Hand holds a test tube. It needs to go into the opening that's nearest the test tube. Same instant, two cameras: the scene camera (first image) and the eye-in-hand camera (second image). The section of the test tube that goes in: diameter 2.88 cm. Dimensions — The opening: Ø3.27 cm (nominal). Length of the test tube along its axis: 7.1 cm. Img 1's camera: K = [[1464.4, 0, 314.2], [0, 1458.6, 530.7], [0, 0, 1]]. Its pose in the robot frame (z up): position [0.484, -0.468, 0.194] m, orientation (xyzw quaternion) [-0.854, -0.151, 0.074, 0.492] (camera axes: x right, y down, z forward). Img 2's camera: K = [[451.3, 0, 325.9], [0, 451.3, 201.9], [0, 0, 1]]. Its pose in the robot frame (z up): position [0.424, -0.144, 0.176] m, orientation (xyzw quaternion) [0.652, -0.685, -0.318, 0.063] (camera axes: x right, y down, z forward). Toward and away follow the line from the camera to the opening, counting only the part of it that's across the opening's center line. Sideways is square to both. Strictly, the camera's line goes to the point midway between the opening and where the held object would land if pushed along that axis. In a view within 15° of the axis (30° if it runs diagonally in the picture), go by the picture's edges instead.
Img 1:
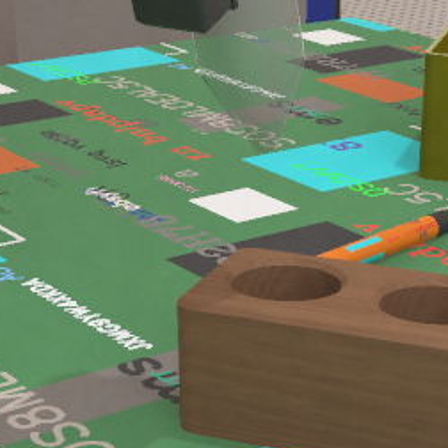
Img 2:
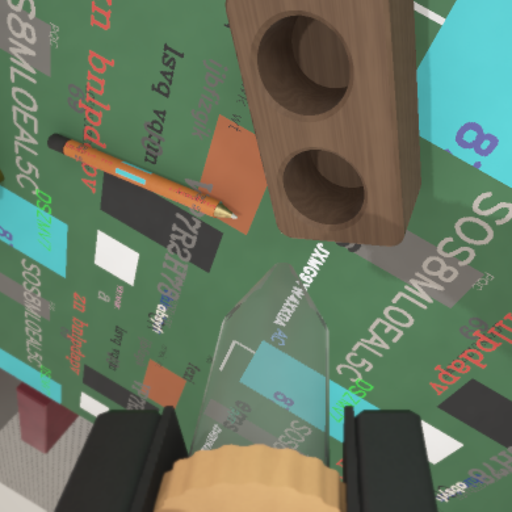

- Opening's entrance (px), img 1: (286,278)
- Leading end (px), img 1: (266,145)
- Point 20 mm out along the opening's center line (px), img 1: (287,213)
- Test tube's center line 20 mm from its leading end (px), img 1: (255,82)
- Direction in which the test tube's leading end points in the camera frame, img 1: [0.12, 0.67, 0.73]
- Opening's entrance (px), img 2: (321,191)
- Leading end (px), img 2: (282,271)
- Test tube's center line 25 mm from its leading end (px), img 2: (275,333)
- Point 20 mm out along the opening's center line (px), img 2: (301,220)
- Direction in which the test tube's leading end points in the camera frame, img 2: [0.00, -0.54, 0.84]
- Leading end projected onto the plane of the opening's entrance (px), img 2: (323,206)
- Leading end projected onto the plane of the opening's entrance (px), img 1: (265,275)
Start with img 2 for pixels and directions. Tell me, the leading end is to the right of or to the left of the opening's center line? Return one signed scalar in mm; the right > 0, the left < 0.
4.0
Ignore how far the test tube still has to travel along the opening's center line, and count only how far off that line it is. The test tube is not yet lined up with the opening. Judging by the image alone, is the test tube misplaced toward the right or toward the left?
Toward the right
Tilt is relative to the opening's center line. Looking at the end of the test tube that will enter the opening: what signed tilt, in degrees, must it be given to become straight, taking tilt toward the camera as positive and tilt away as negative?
10°
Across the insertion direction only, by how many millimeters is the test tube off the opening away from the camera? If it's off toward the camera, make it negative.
+5.3 mm
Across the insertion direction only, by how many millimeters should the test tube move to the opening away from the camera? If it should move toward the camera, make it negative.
-5.3 mm
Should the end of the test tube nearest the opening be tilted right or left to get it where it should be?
right
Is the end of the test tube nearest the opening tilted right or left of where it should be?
left
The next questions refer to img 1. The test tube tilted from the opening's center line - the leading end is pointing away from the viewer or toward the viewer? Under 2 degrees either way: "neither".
Away
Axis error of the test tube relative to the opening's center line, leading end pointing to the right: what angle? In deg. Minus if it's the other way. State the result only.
9
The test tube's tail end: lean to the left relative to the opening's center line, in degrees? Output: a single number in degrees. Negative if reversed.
9
